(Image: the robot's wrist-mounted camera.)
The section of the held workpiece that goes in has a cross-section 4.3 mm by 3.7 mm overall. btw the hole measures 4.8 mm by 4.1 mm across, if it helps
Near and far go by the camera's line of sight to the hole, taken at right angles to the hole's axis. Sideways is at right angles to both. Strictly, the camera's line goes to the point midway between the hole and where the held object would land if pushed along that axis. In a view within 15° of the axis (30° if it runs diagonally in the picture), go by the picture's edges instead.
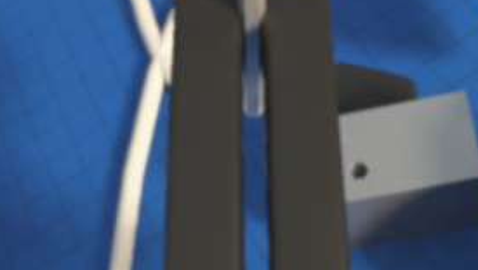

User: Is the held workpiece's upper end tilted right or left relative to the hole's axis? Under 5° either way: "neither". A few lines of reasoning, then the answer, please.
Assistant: Bottom at (253, 108)
30 mm back along its center line: (251, 22)
If it were straight, that would be at (200, 14)
The difference has a component of 43.5 px right
At about 6.15 px/mm, that's 43.5 / 6.15 = 7.1 mm
Its upper end leans asin(7.1 / 30) = 14° that way, so its bottom points left
Final answer: Right
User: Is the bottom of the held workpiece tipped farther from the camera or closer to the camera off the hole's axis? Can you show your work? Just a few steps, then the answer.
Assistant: Bottom at (253, 108)
30 mm back along its center line: (251, 22)
If it were straight, that would be at (200, 14)
The difference has a component of 23.3 px closer to the camera
At about 4.5 px/mm, that's 23.3 / 4.5 = 5.2 mm
Its upper end leans asin(5.2 / 30) = 10° that way, so its bottom points farther from the camera
Final answer: Farther
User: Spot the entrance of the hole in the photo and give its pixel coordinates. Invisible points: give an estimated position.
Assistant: (359, 170)
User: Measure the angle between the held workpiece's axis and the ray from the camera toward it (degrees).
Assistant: 27
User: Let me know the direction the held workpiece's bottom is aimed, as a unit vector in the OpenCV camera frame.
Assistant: [-0.01, 0.55, 0.84]
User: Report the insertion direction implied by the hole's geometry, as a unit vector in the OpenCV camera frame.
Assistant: [0.27, 0.59, 0.76]
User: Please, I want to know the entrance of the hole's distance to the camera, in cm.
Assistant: 18.2 cm
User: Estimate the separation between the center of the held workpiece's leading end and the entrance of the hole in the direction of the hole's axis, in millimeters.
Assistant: 43.1
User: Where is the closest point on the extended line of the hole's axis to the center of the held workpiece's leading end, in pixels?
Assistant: (321, 73)
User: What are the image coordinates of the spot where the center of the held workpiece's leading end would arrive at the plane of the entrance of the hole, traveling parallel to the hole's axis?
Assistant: (304, 198)
